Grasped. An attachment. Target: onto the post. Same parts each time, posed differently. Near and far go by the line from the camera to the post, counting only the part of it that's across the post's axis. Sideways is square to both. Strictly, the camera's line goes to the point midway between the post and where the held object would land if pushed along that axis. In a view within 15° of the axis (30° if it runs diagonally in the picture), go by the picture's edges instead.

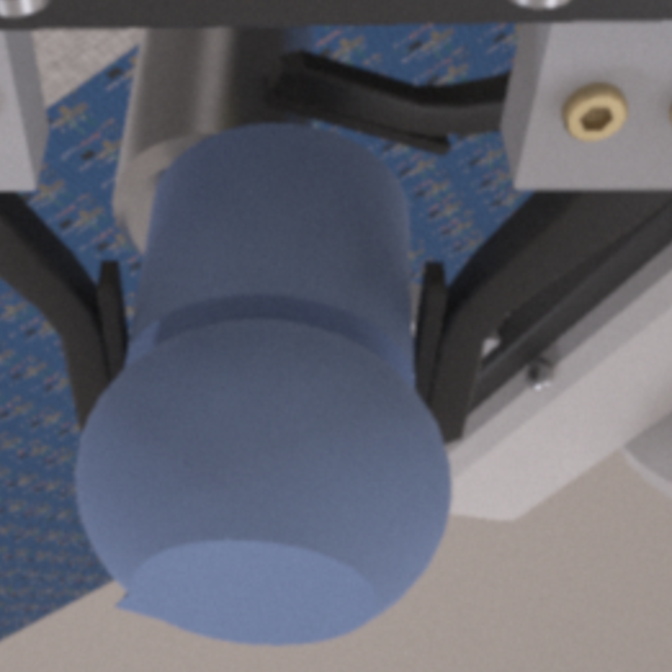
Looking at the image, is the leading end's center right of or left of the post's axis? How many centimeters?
right, 0.79 cm
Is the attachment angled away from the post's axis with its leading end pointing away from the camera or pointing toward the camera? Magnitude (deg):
toward, 2°
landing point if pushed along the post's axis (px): [279, 215]
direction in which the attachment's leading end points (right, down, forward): [0.10, -0.79, 0.60]
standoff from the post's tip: 0.07 cm

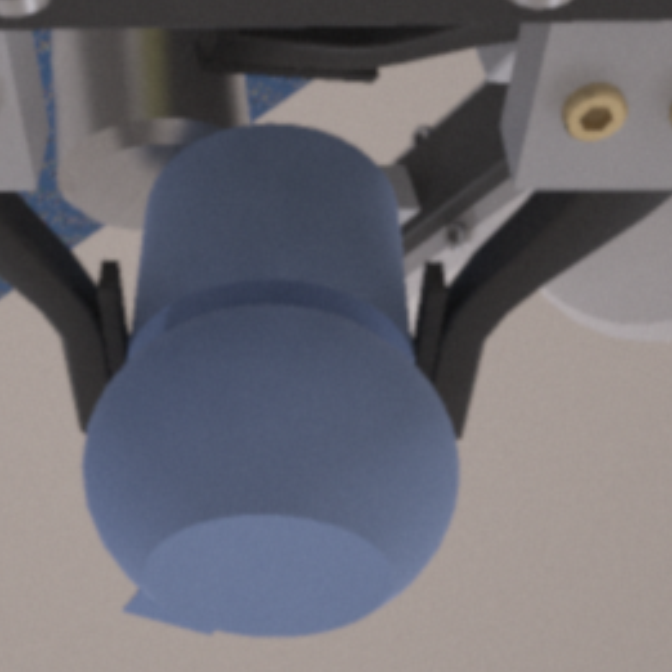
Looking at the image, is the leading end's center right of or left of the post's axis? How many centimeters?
right, 1.30 cm
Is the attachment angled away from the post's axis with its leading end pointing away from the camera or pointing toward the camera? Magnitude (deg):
away, 19°
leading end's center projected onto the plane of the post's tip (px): [264, 178]
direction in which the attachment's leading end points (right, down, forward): [0.06, -0.75, 0.66]
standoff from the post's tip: 0.61 cm

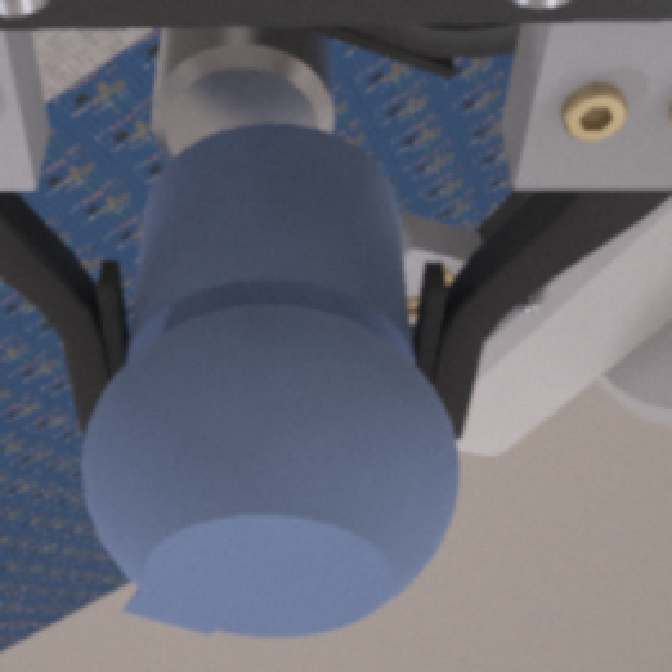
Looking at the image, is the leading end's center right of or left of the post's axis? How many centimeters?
right, 0.38 cm
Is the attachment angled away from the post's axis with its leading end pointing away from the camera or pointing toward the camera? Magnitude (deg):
0°
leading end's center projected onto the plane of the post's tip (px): [271, 124]
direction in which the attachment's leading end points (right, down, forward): [0.06, -0.75, 0.66]
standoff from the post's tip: 1.88 cm

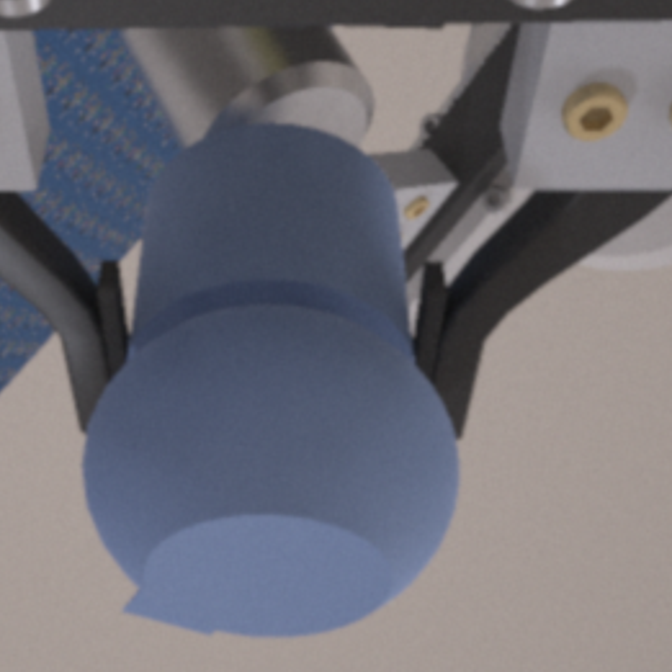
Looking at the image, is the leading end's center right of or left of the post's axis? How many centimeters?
left, 0.65 cm
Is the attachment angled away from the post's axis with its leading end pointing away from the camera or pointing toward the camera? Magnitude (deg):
away, 18°
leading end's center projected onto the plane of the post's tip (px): [243, 174]
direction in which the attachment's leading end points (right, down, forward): [0.06, -0.75, 0.66]
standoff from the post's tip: 0.82 cm

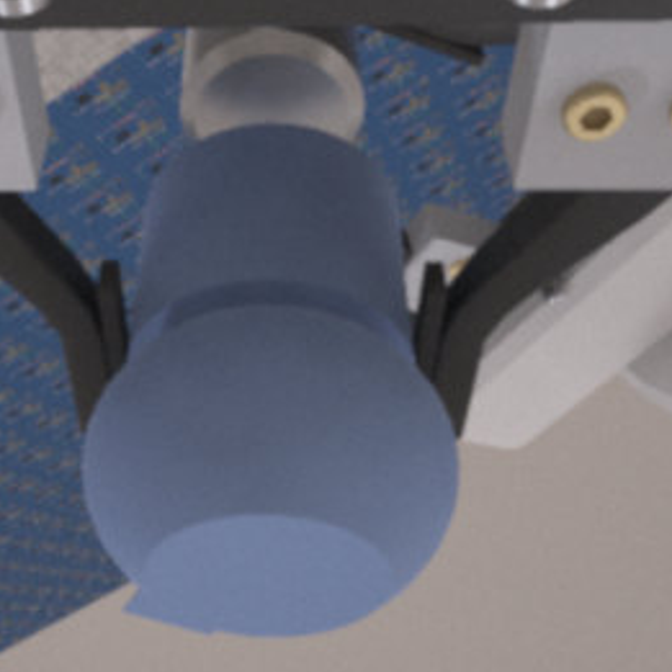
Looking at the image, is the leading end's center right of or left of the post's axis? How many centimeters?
0.00 cm
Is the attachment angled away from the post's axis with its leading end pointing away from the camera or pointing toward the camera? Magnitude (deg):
0°
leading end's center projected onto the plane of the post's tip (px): [271, 120]
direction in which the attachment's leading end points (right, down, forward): [0.06, -0.75, 0.66]
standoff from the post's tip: 1.97 cm

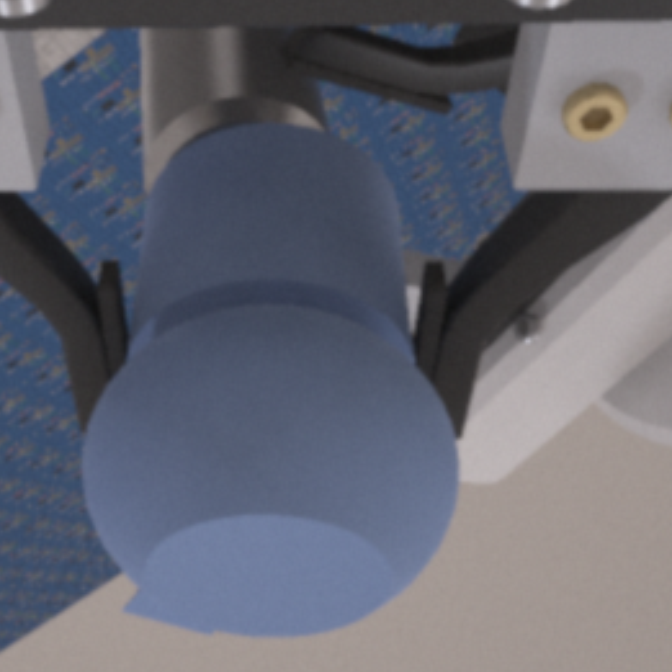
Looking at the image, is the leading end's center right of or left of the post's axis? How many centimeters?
right, 0.30 cm
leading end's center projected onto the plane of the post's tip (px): [264, 180]
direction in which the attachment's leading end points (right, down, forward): [0.06, -0.75, 0.66]
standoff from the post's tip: 0.78 cm

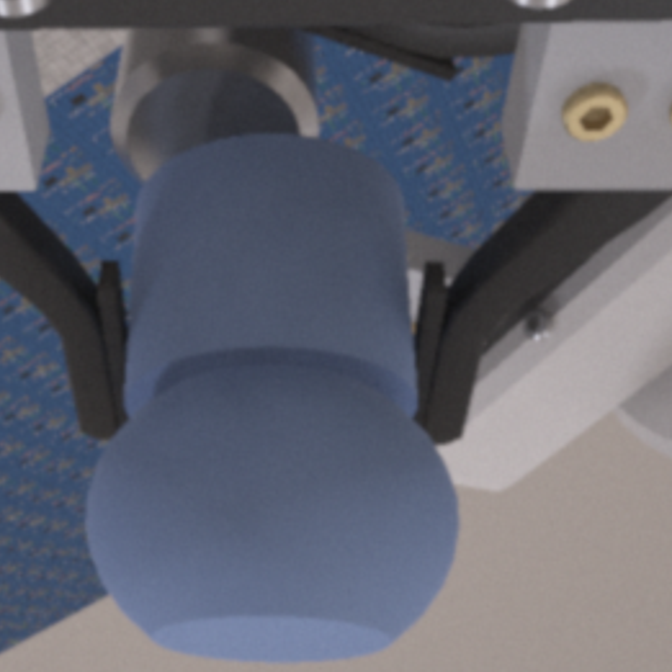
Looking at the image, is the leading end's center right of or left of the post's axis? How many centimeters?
right, 0.65 cm
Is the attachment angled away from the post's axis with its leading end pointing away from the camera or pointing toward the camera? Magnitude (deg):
toward, 15°
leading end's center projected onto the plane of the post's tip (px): [268, 168]
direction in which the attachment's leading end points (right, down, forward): [0.03, -0.90, 0.44]
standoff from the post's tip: 0.77 cm

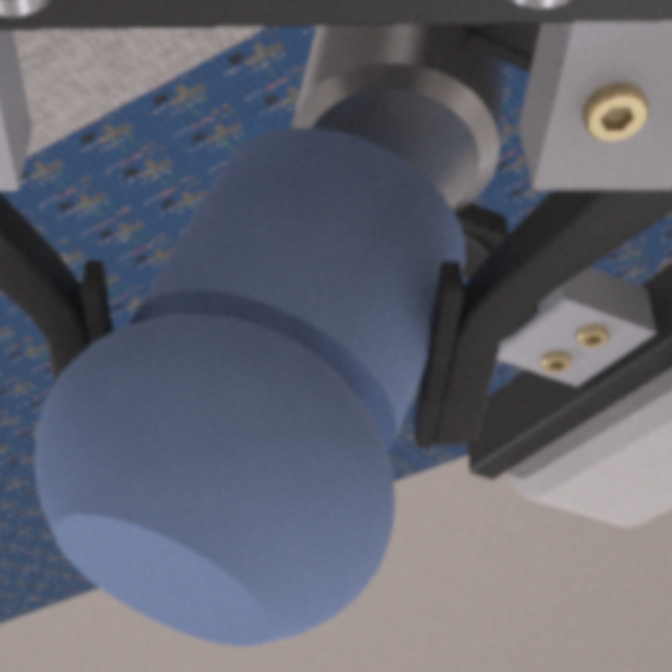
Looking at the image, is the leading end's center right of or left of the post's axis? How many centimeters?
left, 0.45 cm
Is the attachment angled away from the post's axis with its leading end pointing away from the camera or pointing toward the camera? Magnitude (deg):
toward, 5°
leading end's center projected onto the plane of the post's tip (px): [347, 179]
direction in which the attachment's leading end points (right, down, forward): [0.42, -0.75, 0.51]
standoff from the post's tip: 0.81 cm
